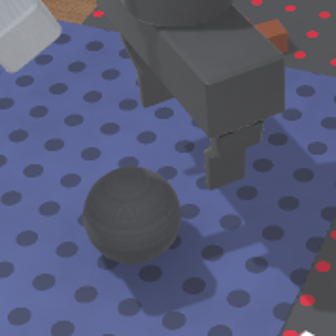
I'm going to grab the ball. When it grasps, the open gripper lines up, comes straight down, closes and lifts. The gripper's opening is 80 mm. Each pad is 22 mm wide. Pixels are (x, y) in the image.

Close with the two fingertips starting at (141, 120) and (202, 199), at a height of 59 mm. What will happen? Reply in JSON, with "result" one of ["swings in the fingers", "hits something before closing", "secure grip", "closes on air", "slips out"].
{"result": "closes on air"}
